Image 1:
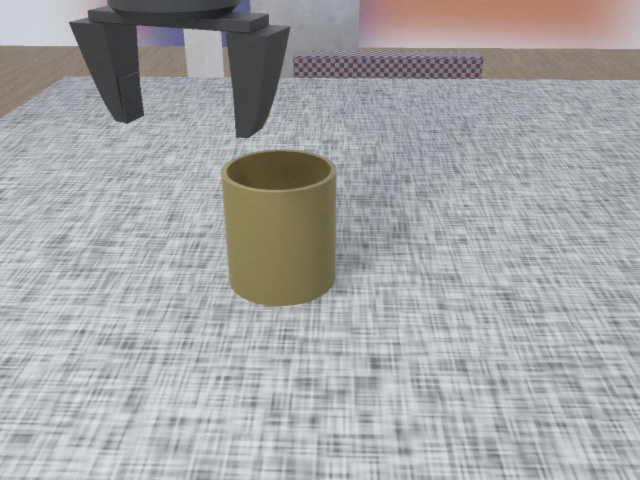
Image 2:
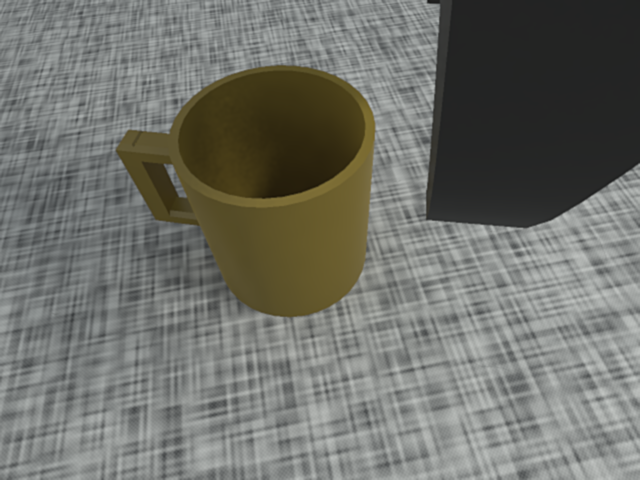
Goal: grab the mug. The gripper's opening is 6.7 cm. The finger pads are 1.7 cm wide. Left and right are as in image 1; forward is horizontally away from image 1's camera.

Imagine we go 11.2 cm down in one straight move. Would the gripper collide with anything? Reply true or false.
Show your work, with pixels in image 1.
Path of the gripper's tip: [187, 126] to [205, 298]
Height above the table: 12.2 cm to 1.0 cm
After 10.3 cm, the body of the gripper hits the mug at [236, 184].
Answer: true
